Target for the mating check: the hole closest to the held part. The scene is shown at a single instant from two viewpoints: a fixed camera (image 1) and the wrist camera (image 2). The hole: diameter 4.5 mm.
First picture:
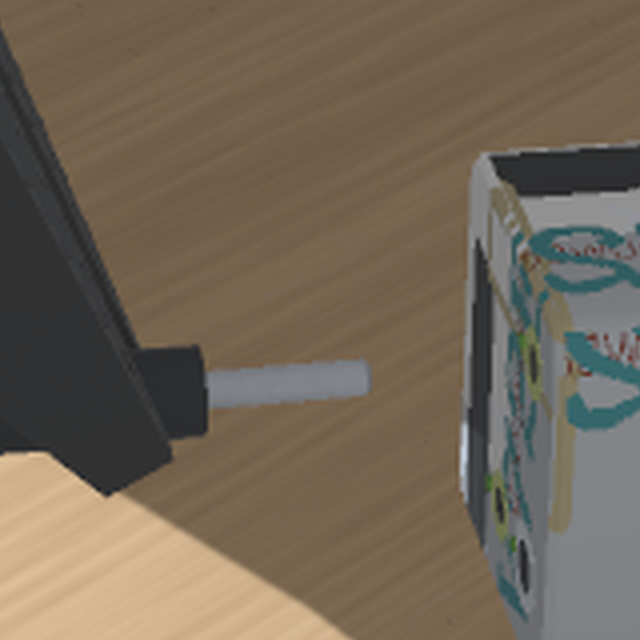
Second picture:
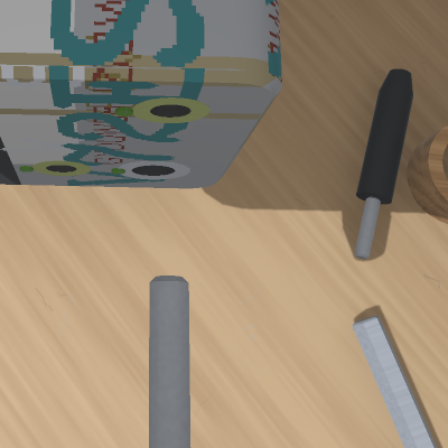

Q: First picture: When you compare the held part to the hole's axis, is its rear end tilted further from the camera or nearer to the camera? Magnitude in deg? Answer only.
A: 0°
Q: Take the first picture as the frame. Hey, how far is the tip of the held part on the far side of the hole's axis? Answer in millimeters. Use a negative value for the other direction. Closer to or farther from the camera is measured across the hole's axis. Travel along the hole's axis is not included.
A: 0.2
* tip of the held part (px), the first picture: (369, 376)
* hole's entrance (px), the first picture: (533, 363)
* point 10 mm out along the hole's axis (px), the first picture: (442, 371)
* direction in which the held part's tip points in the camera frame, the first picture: [0.94, -0.06, 0.35]
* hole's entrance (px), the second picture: (170, 110)
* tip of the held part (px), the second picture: (169, 277)
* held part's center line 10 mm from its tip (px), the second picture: (169, 379)
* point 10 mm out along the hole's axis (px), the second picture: (170, 201)
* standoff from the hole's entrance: 17.9 mm
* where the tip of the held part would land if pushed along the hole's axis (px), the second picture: (168, 110)
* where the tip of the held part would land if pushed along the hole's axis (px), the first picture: (533, 362)
